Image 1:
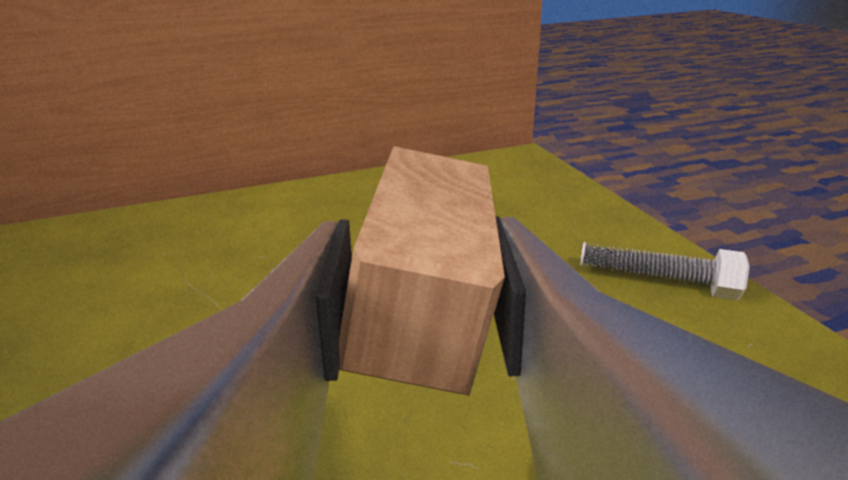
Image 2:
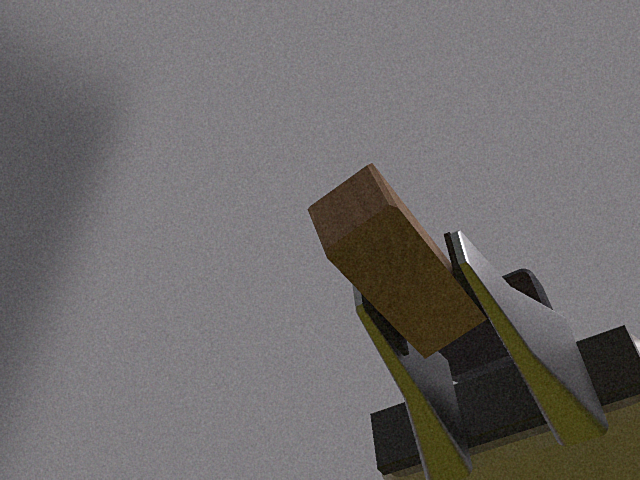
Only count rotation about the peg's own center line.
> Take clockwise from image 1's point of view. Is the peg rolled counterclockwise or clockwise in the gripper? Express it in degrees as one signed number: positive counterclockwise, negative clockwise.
-12.2
